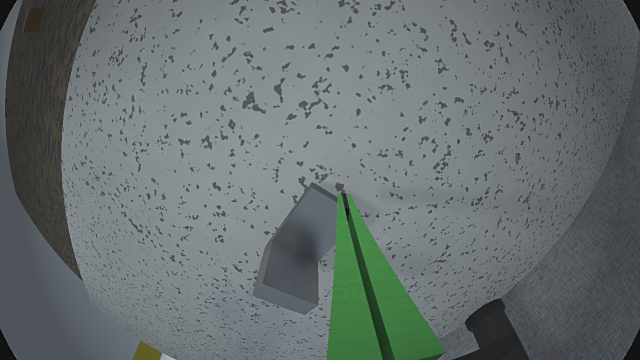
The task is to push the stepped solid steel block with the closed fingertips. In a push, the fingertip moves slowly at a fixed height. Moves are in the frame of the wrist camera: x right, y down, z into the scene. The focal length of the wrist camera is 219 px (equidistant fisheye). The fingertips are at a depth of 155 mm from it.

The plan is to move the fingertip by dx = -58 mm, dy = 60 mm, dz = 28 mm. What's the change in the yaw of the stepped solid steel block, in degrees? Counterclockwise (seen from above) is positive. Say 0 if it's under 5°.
34
